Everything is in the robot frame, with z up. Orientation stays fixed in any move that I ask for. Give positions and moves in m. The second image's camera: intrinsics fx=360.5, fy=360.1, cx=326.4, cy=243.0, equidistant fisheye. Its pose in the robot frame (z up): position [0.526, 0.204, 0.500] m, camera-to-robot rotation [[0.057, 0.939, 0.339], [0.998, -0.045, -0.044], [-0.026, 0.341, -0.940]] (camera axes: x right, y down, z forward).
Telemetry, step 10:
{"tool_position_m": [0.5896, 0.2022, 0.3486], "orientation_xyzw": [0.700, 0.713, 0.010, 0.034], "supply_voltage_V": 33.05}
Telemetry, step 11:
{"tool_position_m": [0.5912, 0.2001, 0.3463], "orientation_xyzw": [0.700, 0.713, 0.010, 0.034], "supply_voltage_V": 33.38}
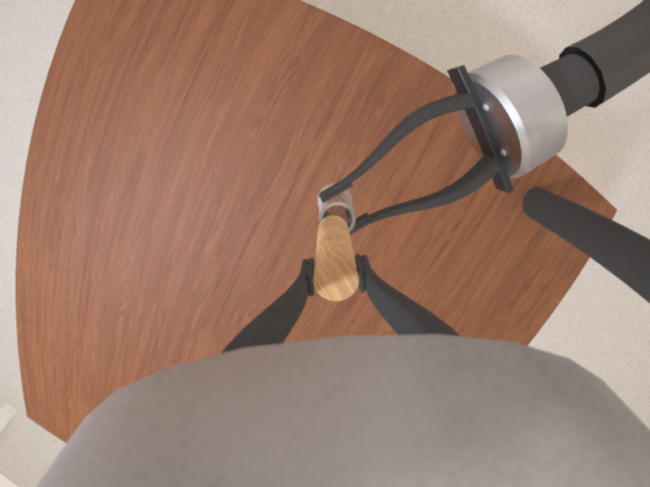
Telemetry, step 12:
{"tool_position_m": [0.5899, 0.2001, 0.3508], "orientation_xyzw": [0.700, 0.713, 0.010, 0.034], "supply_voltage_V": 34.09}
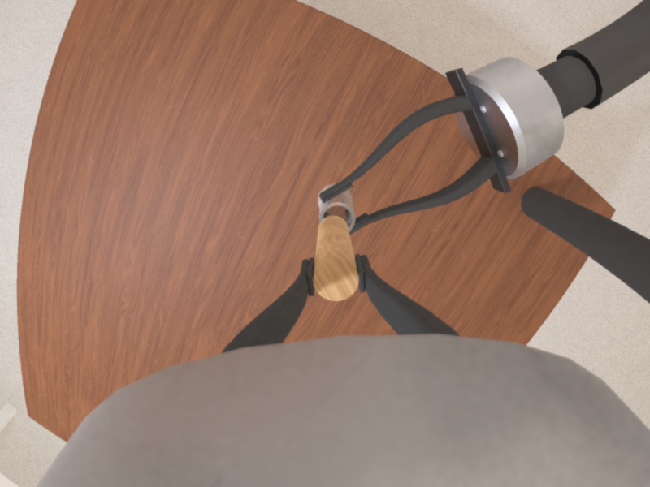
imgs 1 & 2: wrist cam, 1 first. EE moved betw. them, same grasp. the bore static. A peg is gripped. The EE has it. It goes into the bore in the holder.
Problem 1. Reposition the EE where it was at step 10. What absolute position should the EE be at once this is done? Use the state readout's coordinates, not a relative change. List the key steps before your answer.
Now at [0.5899, 0.2001, 0.3508]
Move by [-0.0003, 0.0021, -0.0022]
x: 0.5899 - 0.0003 = 0.5896
y: 0.2001 + 0.0021 = 0.2022
z: 0.3508 - 0.0022 = 0.3486
So: [0.5896, 0.2022, 0.3486]
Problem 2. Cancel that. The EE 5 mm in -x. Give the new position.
[0.5849, 0.2001, 0.3508]
